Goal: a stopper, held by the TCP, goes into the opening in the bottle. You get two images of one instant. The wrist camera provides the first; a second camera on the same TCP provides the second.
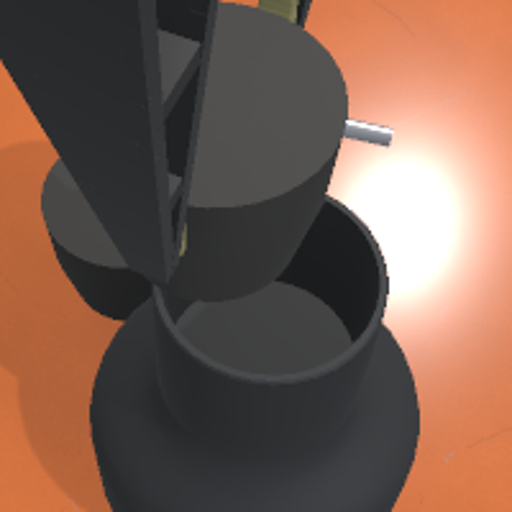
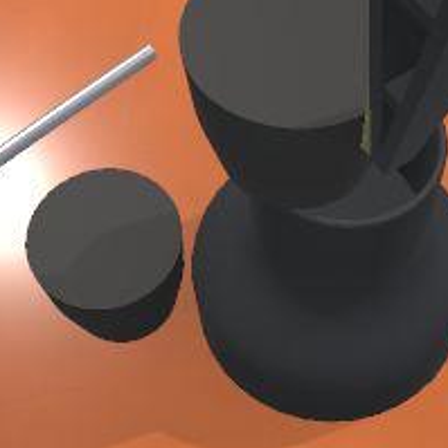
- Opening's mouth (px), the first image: (270, 275)
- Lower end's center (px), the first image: (210, 224)
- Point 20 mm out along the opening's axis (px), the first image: (278, 201)
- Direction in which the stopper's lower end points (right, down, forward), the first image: [-0.03, 0.57, 0.82]
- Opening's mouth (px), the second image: (346, 137)
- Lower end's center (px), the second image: (296, 141)
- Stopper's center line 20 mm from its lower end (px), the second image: (297, 71)
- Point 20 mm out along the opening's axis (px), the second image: (353, 70)
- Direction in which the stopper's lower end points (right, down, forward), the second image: [-0.03, 0.57, 0.82]
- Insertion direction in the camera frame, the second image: [-0.03, 0.57, 0.82]
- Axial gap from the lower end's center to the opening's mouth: 6.5 mm
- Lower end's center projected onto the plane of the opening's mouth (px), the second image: (296, 161)
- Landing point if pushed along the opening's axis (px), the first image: (210, 247)
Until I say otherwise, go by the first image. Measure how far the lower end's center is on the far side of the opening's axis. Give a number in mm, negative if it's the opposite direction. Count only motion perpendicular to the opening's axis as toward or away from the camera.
4.4
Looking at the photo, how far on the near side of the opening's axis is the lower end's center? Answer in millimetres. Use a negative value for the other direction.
-4.4
